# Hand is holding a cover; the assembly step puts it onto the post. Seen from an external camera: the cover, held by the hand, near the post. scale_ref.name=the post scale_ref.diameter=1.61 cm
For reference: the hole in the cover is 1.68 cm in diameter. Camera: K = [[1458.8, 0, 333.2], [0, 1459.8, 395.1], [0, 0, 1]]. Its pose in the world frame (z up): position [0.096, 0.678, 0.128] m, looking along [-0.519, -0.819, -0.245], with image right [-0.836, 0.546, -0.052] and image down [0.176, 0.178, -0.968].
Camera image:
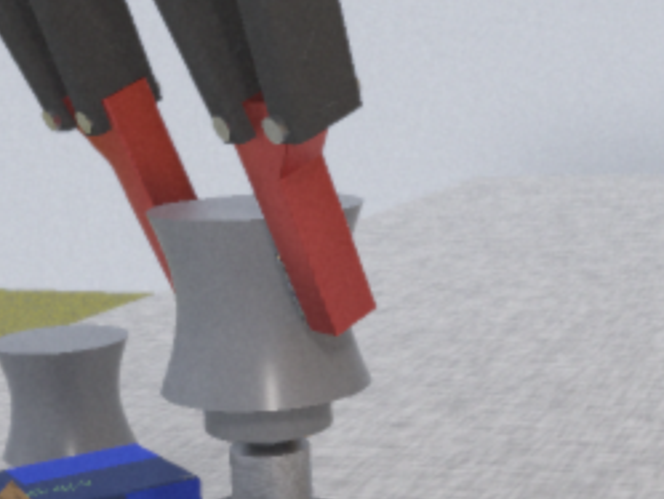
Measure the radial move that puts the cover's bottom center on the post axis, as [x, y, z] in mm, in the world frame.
[-1.1, -2.3, 0.0]
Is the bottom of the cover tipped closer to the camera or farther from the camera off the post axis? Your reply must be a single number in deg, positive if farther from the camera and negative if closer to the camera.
0
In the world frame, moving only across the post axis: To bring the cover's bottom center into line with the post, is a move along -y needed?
Yes
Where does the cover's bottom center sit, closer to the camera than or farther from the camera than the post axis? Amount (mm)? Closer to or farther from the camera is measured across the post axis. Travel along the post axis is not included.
Closer, 2.5 mm
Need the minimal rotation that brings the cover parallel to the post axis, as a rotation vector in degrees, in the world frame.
[0, 0, 0]
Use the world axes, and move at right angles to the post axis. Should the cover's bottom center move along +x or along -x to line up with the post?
-x
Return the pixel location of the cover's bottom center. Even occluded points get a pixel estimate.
(269, 425)
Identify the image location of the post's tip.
(268, 435)
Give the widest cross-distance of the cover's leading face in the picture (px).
129 px
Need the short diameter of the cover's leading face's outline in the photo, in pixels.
34 px
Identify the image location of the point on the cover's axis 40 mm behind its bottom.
(256, 220)
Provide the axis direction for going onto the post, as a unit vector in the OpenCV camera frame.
[0.05, 0.97, 0.25]
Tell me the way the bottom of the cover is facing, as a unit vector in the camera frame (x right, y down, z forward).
[0.05, 0.97, 0.24]
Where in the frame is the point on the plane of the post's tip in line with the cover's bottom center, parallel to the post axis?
(269, 439)
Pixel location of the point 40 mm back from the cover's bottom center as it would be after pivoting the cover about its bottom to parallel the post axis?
(255, 220)
